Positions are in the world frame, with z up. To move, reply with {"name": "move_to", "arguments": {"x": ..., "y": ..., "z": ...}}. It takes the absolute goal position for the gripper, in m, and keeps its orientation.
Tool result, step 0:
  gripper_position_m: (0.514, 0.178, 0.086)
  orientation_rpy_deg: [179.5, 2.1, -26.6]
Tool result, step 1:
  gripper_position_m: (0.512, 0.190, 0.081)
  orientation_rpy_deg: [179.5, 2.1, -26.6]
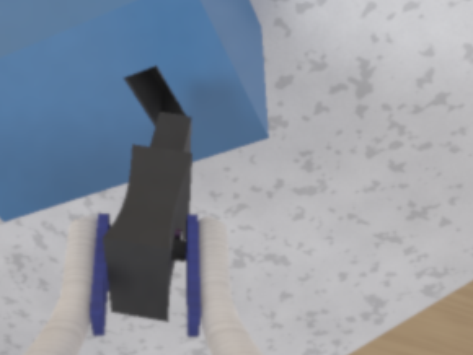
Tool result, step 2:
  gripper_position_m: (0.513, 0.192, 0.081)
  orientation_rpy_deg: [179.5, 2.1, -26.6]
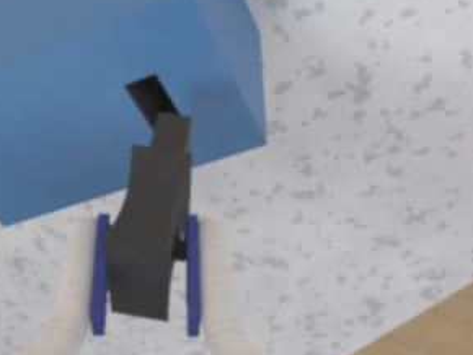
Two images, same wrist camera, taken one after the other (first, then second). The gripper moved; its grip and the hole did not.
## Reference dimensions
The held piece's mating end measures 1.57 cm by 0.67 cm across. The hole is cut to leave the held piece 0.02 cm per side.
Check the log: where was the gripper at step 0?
(0.514, 0.178, 0.086)
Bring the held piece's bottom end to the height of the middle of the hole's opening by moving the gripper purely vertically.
{"name": "move_to", "arguments": {"x": 0.513, "y": 0.192, "z": 0.067}}
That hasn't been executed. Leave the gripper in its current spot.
{"name": "move_to", "arguments": {"x": 0.513, "y": 0.192, "z": 0.081}}
